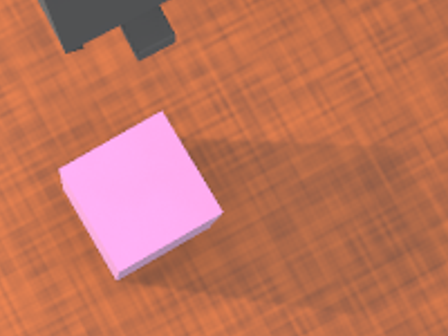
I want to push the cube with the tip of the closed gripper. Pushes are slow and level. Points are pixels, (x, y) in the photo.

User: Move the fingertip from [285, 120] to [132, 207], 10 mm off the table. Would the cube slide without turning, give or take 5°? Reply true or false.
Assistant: true
